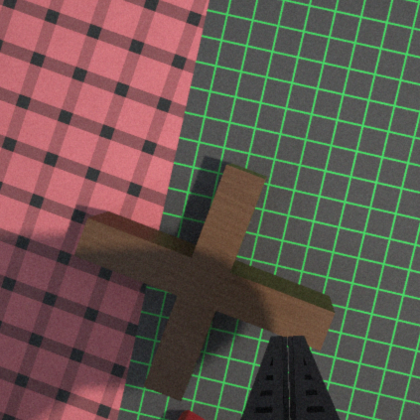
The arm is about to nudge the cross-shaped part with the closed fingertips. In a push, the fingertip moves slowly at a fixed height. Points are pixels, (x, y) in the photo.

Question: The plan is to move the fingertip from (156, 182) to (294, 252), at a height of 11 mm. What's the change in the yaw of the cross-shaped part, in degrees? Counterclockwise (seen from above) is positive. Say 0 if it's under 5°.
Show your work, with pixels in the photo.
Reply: In the photo, it goes mostly right.
The center of mass is at (208, 276).
The push's line passes above the center of mass.
Pushing right, above the center of mass, turns it clockwise.
Answer: -47
